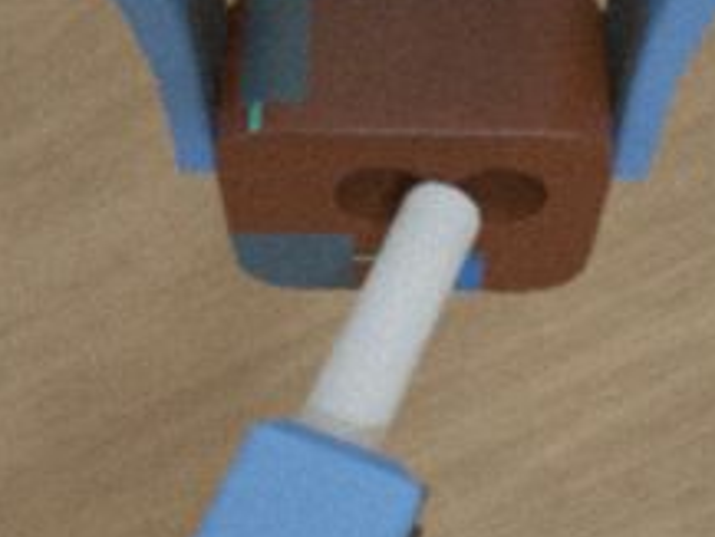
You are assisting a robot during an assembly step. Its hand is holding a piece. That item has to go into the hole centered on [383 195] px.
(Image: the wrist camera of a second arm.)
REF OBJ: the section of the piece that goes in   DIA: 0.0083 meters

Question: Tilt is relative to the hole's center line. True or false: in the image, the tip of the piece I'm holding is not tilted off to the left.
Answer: True
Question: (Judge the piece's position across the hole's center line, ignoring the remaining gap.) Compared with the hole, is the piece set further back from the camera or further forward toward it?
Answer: Further forward
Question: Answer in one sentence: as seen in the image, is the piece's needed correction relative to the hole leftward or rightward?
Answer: Its needed correction is leftward.
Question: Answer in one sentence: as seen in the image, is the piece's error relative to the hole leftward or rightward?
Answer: Its error is rightward.
